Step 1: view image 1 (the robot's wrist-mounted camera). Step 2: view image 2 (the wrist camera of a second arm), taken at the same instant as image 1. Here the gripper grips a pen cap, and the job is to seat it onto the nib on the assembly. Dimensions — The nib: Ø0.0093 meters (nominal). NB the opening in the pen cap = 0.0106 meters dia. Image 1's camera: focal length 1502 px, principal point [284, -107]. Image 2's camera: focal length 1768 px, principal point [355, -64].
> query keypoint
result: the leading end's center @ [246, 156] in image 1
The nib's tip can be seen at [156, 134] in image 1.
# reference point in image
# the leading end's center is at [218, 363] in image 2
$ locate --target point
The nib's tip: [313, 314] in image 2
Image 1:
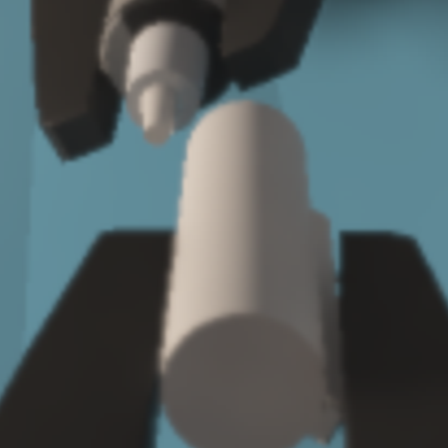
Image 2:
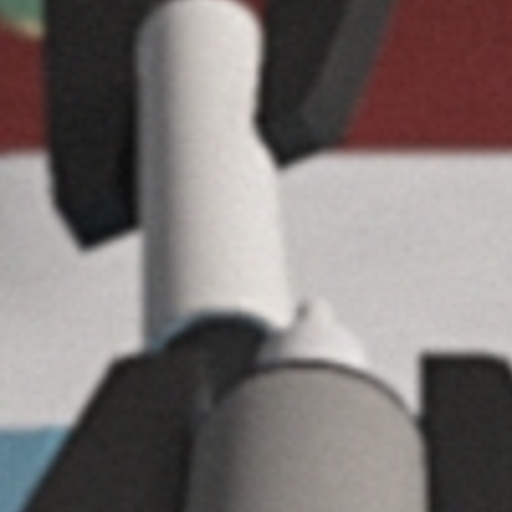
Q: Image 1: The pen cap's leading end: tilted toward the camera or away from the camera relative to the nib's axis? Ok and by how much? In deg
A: away, 10.7°

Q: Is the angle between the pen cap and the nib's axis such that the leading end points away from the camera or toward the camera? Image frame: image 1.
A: away

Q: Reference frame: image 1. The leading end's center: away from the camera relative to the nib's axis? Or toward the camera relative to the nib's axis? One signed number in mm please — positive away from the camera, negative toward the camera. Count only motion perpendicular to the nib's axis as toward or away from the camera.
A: 1

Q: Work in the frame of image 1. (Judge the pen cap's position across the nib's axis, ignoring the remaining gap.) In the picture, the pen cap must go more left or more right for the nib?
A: More left

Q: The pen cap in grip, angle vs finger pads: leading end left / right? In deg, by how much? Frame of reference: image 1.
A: left, 1.8°

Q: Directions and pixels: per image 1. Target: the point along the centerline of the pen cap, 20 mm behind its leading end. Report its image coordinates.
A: [245, 235]

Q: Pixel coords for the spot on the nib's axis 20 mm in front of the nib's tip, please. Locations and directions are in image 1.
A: [137, 244]

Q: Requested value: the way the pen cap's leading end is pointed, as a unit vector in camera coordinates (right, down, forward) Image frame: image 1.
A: [-0.02, -0.21, 0.98]

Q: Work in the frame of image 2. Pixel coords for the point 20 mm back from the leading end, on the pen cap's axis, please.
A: [209, 211]

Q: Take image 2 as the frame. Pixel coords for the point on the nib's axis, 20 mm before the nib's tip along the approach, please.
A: [318, 190]

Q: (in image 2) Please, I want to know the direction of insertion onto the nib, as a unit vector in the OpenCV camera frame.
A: [0.00, 0.38, -0.93]

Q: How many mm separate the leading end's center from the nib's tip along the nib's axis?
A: 1 mm

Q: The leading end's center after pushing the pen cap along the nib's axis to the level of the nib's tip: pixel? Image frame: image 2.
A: [217, 373]

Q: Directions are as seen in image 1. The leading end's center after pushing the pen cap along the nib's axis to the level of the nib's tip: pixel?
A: [246, 149]

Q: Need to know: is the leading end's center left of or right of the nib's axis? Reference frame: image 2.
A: left

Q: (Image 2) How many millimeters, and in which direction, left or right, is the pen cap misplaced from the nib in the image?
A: 8 mm, left
